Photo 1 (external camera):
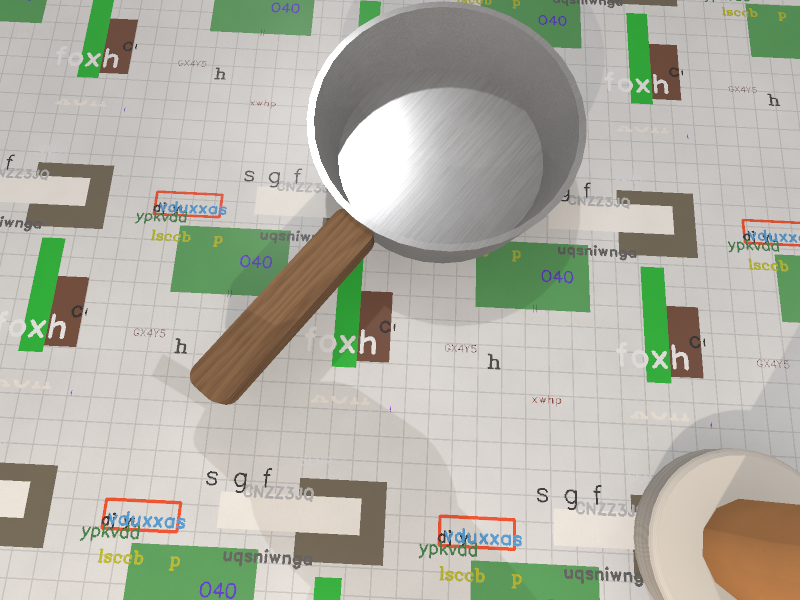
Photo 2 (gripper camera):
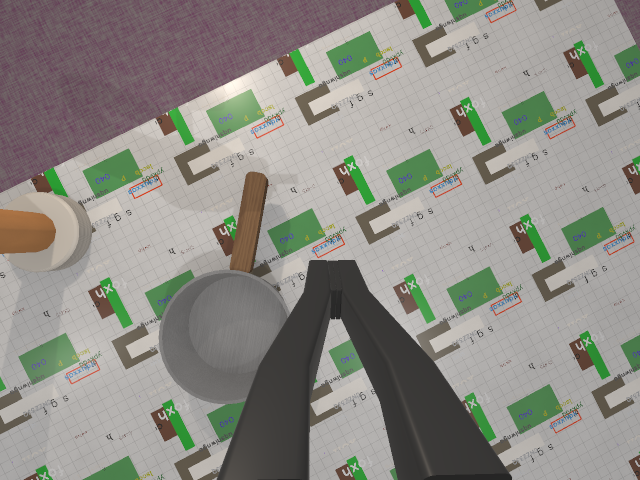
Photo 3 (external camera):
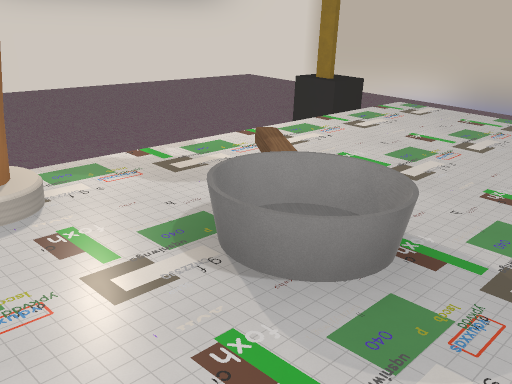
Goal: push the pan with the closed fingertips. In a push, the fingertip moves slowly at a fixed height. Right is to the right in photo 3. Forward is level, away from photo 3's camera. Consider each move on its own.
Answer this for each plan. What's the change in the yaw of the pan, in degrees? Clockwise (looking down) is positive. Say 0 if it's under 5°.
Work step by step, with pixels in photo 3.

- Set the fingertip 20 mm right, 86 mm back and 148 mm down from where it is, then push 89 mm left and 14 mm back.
Center of mass: (304, 213)
Path: (428, 193) to (307, 195)
The line of the push goes through the center of mass.
That leaves almost no lever to turn it.
Answer: 0

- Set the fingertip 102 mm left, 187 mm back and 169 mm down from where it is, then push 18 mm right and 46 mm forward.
Center of mass: (304, 213)
Path: (258, 284) to (286, 247)
Looking along the push, its line passes 1 mm right of the center of mass.
That leaves almost no lever to turn it.
Answer: 0

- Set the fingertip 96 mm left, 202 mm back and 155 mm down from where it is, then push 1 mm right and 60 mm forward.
Center of mass: (304, 213)
Path: (270, 275) to (269, 227)
Looking along the push, its line passes 25 mm left of the center of mass.
Pushing on the left turns it clockwise.
Answer: 7

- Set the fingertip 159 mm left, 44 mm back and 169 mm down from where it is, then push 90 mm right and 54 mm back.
Center of mass: (304, 213)
Path: (186, 192) to (304, 222)
Looking along the push, its line passes 1 mm left of the center of mass.
That leaves almost no lever to turn it.
Answer: 0

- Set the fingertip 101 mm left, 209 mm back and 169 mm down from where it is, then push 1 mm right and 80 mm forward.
Center of mass: (304, 213)
Path: (260, 307) to (261, 239)
Looking along the push, its line passes 30 mm left of the center of mass.
Pushing on the left turns it clockwise.
Answer: 12

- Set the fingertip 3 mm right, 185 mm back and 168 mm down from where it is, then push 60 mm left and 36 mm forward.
Center of mass: (304, 213)
Path: (451, 288) to (332, 254)
Looking along the push, its line passes 36 mm left of the center of mass.
Pushing on the left turns it clockwise.
Answer: 15
